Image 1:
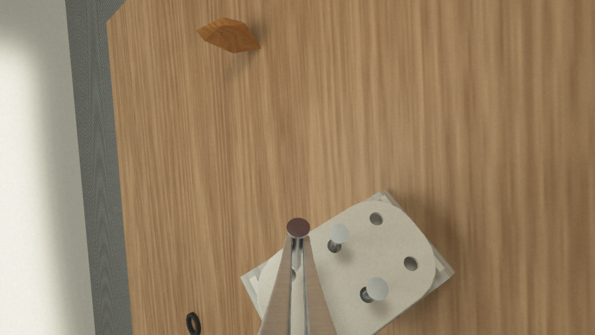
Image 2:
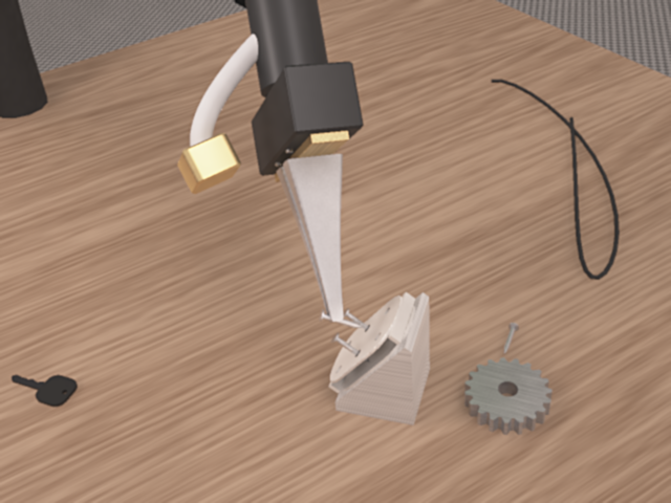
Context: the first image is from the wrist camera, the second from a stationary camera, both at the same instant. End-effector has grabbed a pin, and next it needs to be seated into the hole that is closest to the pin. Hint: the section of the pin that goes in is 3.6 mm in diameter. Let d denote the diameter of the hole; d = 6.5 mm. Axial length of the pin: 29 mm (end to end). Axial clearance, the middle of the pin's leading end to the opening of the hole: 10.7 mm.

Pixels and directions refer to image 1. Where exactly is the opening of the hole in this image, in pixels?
(288, 275)
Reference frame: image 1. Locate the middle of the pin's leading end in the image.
(296, 271)
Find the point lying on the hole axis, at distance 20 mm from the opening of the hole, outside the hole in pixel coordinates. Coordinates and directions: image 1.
(286, 265)
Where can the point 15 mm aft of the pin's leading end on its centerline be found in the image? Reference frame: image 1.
(297, 250)
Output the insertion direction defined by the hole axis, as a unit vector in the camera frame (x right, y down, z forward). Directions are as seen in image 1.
[0.01, 0.48, 0.88]
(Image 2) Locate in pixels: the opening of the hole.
(377, 336)
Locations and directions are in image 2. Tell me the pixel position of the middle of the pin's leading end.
(363, 327)
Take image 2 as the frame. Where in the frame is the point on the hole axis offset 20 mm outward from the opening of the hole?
(353, 319)
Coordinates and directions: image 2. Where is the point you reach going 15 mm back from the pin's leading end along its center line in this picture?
(341, 321)
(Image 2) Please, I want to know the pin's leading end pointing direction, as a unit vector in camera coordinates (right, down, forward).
[0.94, 0.28, 0.21]
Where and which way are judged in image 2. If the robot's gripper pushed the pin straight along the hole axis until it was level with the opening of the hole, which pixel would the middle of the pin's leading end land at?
(376, 336)
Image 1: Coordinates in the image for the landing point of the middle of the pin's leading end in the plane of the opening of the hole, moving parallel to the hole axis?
(296, 275)
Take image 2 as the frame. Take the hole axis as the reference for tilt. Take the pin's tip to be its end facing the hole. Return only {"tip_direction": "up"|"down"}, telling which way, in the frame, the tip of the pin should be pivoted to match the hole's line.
{"tip_direction": "down"}
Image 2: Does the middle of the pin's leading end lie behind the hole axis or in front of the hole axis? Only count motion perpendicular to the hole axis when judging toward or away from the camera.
Behind
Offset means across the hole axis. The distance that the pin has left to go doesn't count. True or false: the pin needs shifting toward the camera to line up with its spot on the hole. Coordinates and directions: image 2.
True
